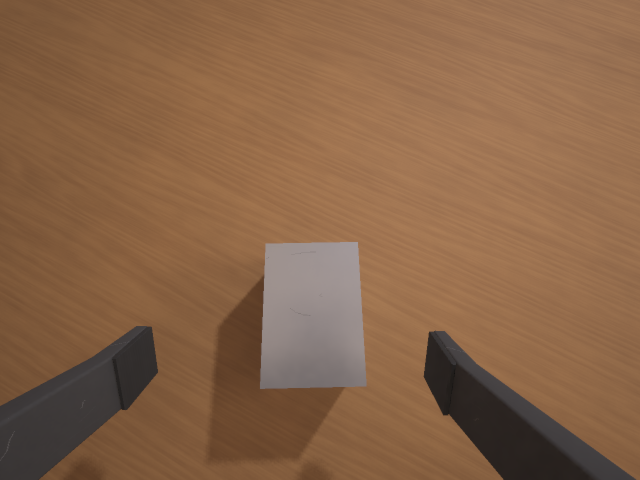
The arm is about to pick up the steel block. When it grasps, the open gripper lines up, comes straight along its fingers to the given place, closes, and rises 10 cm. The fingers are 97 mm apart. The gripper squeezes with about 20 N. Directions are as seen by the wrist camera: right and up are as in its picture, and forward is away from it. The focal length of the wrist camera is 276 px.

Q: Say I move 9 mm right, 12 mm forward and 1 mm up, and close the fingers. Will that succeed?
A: No.
